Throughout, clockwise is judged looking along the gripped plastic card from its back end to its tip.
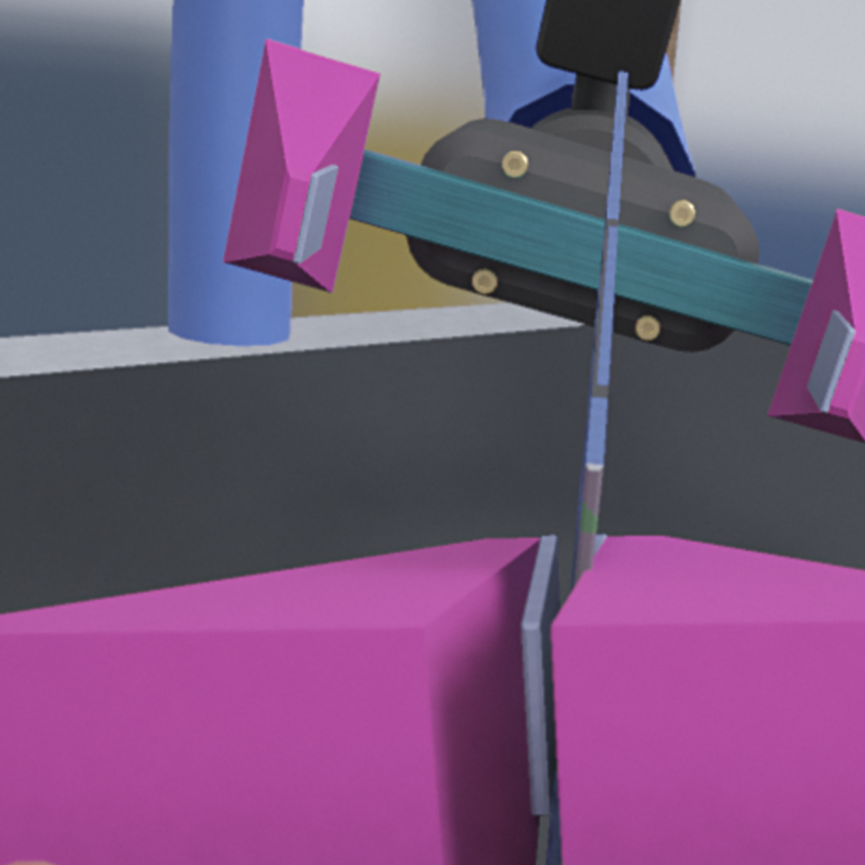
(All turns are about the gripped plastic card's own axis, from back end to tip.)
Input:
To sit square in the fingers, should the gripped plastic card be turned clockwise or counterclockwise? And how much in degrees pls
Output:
7.4 deg counterclockwise
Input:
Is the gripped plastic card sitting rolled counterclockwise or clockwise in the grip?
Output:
clockwise
